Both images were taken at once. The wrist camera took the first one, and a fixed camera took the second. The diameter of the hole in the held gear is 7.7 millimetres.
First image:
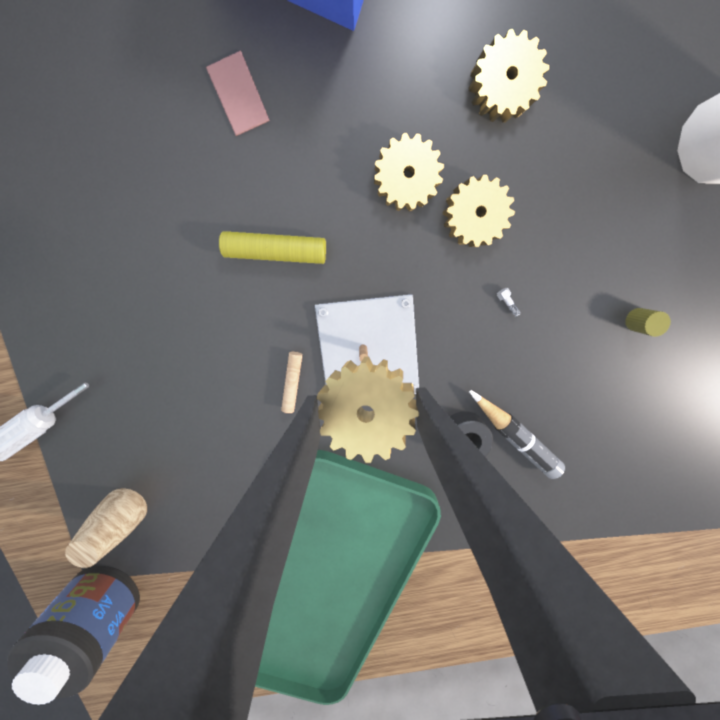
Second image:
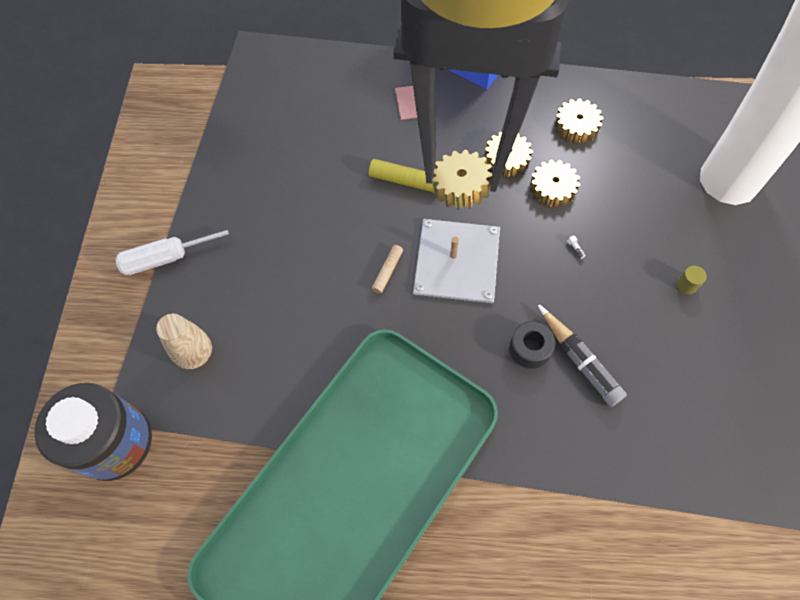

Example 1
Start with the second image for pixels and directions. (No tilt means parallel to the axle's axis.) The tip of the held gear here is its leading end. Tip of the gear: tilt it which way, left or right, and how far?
7° to the left
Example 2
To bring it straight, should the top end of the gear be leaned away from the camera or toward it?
Lean it 5 degrees toward the camera.
